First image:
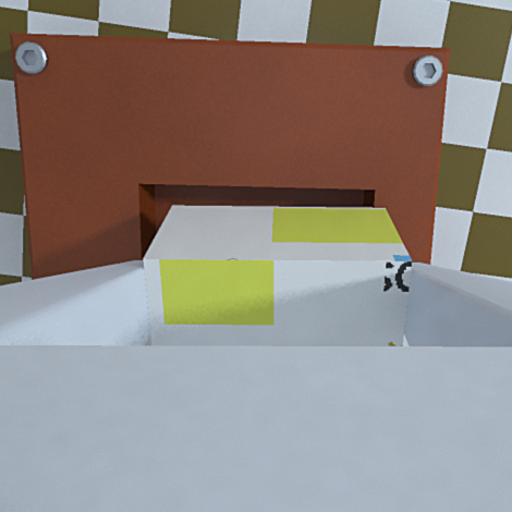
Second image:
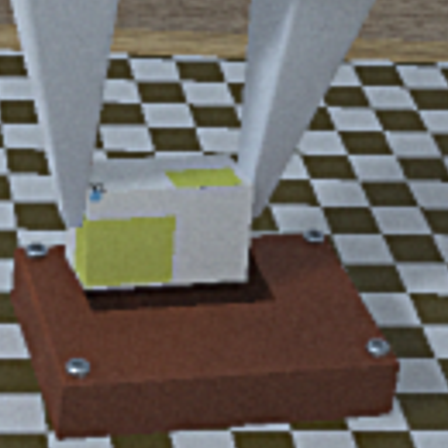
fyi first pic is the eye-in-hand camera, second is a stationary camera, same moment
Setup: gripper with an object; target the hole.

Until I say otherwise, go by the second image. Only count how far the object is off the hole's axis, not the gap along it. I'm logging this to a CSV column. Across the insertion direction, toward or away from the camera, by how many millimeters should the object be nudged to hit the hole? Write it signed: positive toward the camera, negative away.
-1.7
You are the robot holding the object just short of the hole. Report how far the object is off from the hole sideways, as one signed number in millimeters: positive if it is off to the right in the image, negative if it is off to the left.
-5.3 mm
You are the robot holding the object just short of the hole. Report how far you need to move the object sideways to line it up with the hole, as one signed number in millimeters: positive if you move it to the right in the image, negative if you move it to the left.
+5.3 mm
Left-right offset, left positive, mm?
5.3 mm
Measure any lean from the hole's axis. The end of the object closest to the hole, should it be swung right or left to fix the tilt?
It should be swung left.
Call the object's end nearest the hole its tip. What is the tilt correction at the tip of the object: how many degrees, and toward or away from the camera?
9° away from the camera
